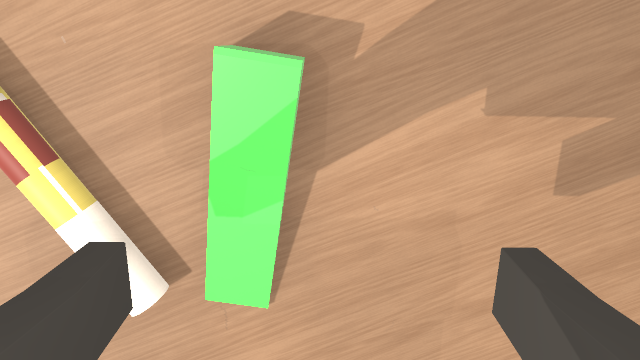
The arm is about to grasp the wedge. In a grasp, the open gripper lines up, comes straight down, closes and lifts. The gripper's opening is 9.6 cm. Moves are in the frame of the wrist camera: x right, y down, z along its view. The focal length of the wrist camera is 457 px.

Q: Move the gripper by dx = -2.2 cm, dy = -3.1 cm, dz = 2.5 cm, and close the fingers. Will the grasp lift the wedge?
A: Yes

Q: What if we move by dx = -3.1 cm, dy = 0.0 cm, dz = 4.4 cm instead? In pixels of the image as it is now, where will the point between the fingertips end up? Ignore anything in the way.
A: [229, 252]

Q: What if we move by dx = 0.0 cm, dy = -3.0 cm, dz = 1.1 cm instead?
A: [314, 165]

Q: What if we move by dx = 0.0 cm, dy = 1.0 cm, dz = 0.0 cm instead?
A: [313, 315]

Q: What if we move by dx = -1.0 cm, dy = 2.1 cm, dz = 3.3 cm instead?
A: [285, 318]

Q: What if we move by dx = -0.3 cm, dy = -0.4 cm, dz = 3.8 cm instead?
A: [306, 242]

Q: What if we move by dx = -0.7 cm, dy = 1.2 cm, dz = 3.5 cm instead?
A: [295, 292]

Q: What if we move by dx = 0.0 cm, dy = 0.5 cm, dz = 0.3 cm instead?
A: [313, 293]
